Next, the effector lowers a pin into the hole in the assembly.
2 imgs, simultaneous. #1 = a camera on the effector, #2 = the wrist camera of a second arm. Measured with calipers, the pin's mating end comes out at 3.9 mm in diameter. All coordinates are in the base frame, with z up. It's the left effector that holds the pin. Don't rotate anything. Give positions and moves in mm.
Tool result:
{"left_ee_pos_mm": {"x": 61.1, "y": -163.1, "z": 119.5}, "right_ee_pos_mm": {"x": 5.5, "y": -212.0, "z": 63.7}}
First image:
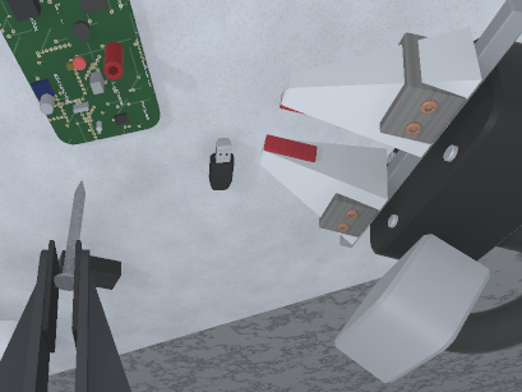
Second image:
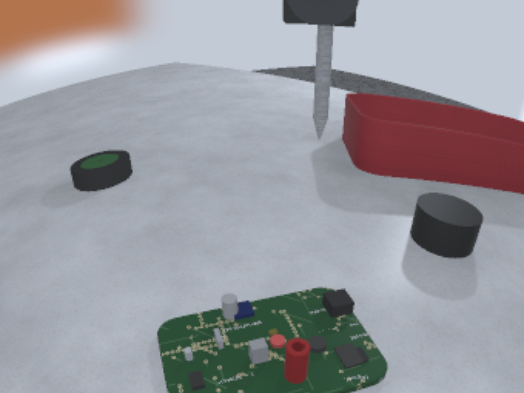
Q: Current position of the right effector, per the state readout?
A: {"x": 5.5, "y": -212.0, "z": 63.7}
